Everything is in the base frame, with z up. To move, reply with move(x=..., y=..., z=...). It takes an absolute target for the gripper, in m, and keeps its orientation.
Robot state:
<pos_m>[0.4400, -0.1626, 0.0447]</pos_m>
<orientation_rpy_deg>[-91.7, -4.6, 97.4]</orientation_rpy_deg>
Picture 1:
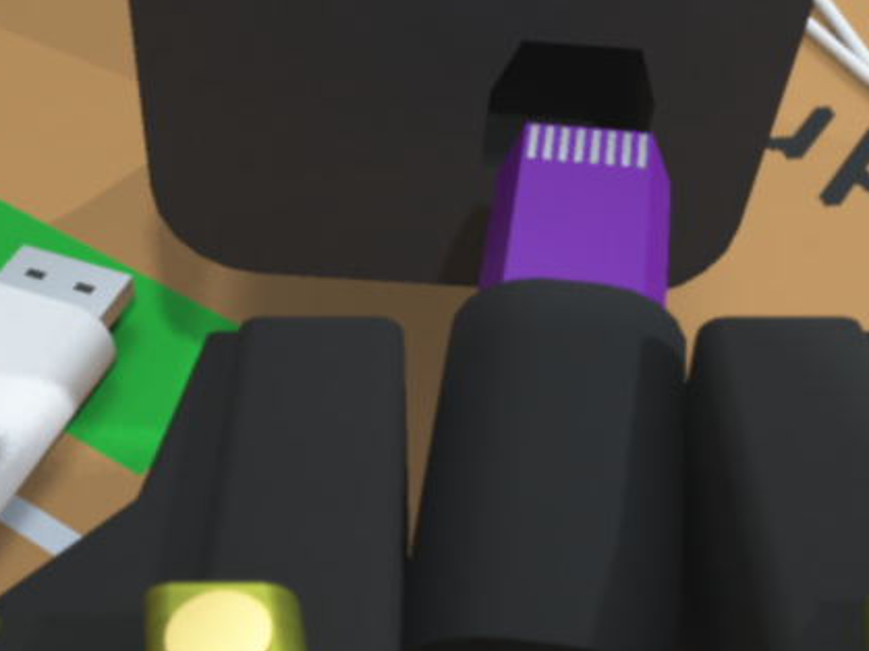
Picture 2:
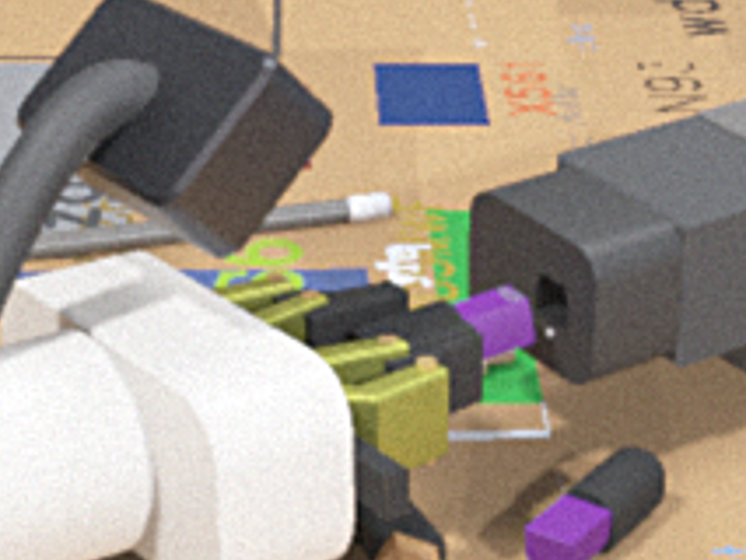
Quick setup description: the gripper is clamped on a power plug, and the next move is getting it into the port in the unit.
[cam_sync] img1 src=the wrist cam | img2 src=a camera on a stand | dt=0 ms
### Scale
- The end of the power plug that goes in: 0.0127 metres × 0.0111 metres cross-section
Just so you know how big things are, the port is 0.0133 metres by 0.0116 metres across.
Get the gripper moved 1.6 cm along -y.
move(x=0.4400, y=-0.1786, z=0.0447)

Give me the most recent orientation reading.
[-91.7, -4.6, 97.4]
